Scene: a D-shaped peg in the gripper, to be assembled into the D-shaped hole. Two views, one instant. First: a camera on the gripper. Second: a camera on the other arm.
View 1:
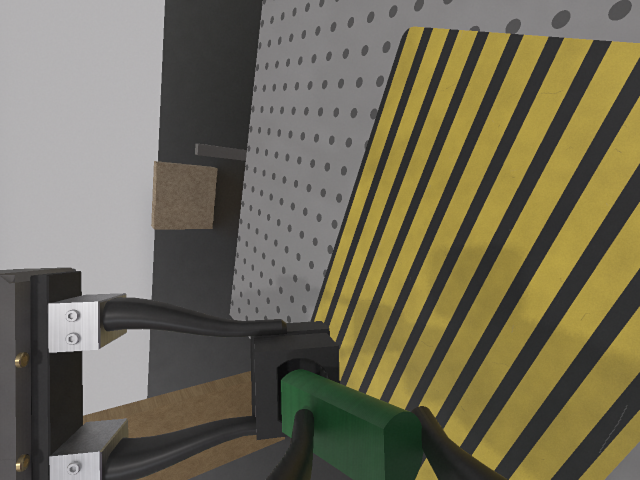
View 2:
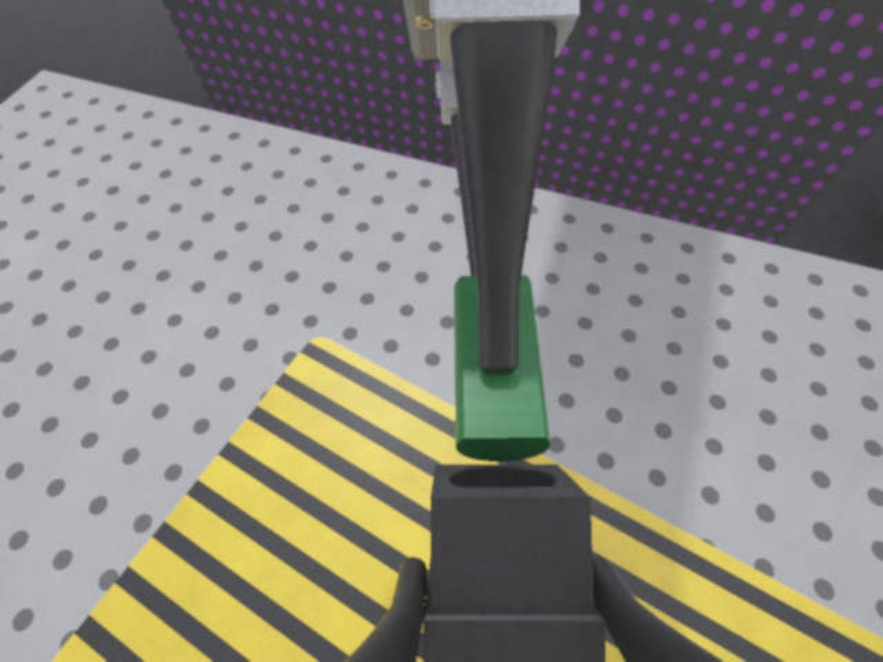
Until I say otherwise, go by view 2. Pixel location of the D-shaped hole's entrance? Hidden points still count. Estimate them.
(502, 478)
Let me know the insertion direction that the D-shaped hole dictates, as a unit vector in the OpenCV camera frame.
[0.01, 1.00, -0.06]
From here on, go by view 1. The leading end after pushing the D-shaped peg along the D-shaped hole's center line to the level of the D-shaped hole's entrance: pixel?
(293, 392)
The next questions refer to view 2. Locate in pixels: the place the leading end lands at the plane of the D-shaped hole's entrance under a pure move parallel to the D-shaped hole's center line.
(503, 480)
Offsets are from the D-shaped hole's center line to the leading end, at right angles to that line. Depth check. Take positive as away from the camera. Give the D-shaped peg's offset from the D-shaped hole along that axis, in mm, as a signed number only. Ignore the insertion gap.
-2
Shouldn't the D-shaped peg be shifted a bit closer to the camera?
No
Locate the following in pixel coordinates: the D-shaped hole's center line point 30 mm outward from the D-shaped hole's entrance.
(499, 343)
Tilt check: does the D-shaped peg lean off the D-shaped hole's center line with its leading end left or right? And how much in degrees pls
3° right
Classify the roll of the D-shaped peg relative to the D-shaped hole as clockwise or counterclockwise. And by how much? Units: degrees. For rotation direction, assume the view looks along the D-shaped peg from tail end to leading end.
0°
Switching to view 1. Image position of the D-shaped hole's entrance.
(298, 391)
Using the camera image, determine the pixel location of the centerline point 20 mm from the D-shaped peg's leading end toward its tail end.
(335, 421)
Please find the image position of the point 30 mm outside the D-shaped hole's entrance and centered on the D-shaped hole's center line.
(312, 433)
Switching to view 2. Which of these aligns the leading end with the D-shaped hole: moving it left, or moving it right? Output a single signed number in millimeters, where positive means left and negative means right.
0
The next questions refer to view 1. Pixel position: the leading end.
(296, 400)
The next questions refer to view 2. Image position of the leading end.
(502, 447)
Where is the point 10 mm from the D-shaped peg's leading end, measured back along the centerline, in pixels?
(499, 405)
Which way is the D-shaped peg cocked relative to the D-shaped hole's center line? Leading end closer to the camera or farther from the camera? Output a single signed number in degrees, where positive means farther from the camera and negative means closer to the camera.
-29
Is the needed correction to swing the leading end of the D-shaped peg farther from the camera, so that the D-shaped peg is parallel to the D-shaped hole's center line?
Yes
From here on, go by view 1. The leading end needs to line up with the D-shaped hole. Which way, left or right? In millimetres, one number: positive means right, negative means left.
2
